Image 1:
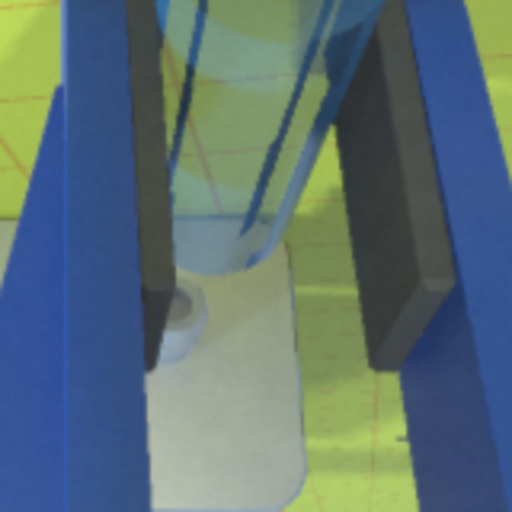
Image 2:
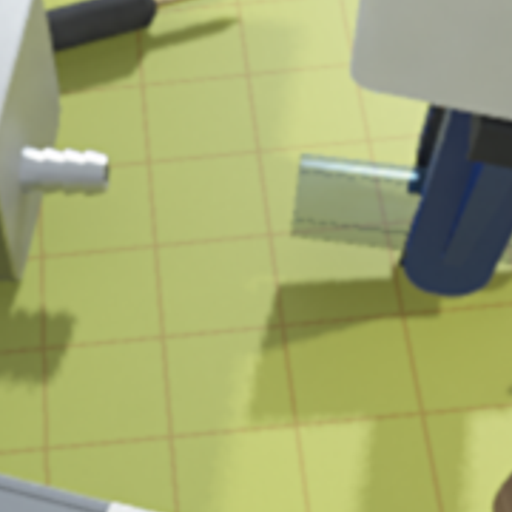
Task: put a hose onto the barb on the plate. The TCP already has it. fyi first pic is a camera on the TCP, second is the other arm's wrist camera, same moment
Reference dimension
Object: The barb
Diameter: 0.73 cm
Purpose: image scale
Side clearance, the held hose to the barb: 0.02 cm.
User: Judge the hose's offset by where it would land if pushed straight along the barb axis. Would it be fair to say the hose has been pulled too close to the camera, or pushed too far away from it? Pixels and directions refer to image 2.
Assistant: pushed
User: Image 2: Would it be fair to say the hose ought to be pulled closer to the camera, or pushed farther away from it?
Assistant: pulled
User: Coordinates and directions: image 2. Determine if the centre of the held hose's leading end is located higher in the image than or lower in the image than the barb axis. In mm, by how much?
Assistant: 2 mm lower
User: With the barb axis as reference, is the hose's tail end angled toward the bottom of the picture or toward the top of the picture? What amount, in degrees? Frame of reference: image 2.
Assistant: 4° down
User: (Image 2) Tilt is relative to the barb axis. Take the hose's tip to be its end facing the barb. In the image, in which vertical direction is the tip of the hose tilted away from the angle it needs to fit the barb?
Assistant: Up
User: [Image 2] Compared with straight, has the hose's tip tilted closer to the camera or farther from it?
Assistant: Closer to the camera.
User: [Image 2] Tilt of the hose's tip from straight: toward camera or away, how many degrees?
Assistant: Toward, 4°
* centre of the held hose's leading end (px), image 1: (210, 200)
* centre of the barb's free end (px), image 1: (174, 303)
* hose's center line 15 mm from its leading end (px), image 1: (233, 116)
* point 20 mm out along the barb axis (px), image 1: (192, 250)
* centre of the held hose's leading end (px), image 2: (295, 195)
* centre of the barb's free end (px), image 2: (106, 174)
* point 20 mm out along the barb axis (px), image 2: (235, 181)
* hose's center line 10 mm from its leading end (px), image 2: (361, 203)
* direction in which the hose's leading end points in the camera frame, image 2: [-0.99, -0.13, 0.10]
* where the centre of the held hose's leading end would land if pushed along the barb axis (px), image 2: (106, 184)
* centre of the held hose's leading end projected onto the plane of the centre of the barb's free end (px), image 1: (180, 288)
